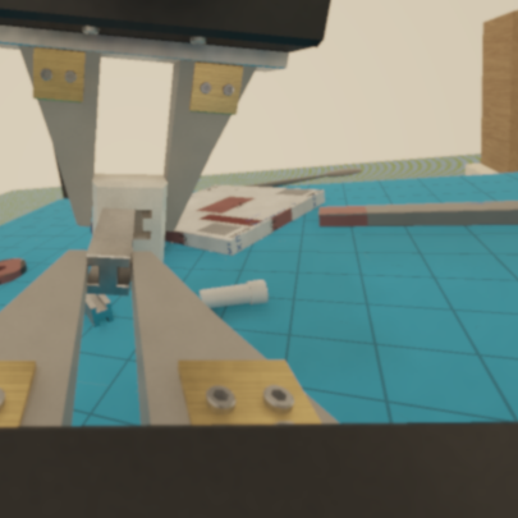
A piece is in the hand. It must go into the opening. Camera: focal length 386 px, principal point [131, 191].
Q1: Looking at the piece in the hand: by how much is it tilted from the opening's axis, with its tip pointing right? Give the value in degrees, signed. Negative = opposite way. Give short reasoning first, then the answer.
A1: Tip at [118, 223]
30 mm back along its center line: [110, 263]
If it were straight, that would be at [121, 258]
The difference has a component of 12.0 px left
At about 3.69 px/mm, that's 12.0 / 3.69 = 3.3 mm
Its tail end leans asin(3.3 / 30) = 6° that way, so its tip points right
Answer: 6
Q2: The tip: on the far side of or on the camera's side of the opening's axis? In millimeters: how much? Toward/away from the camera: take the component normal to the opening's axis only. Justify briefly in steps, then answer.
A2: Tip at [118, 223], opening at [135, 224]
Gap along the axis ≈ 4.9 mm
Pushed straight in, it lands at [117, 219]
Its miss has a component of 8.6 px towards the camera
Scale that way ≈ 2.64 px/mm
Offset = 8.6 / 2.64 = 3.3 mm
Answer: 3.3 mm to the camera's side
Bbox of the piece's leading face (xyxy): [102, 207, 134, 239]
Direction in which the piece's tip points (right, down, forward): [0.04, -0.28, 0.96]
